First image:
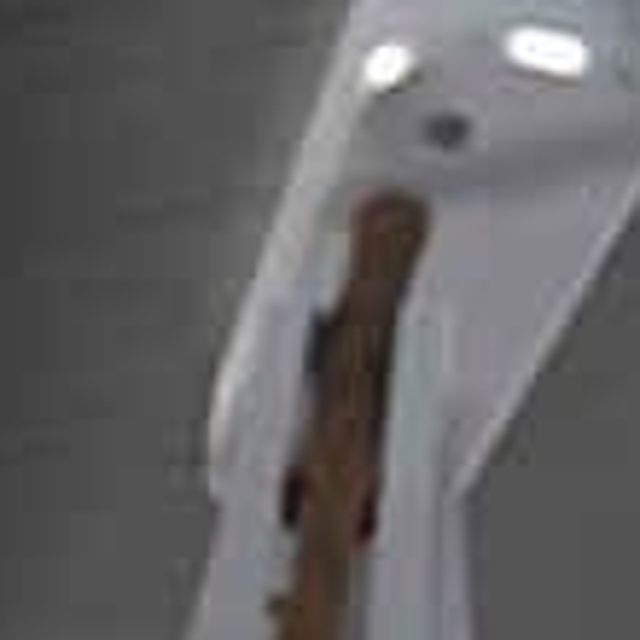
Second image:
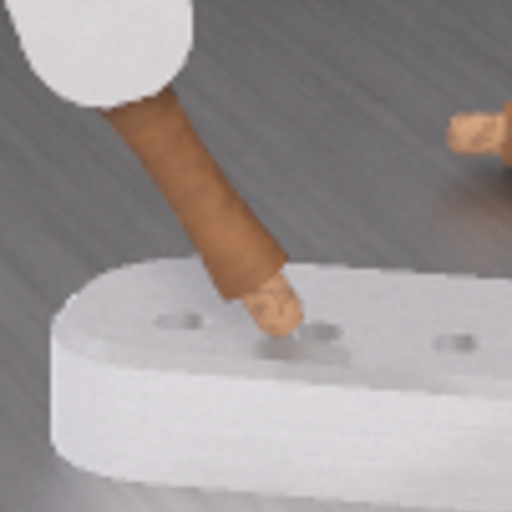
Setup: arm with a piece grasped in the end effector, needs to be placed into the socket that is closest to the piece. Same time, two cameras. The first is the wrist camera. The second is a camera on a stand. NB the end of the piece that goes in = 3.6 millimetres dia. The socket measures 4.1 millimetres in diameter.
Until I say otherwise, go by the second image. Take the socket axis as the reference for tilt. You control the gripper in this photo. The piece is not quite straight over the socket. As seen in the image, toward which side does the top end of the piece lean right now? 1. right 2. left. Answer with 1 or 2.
2
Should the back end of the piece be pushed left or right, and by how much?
Right, 31.6°
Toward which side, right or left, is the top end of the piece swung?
left
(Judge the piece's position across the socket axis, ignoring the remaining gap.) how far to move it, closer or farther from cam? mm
farther, 1 mm
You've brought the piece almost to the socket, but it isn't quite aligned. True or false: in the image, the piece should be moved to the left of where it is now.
False
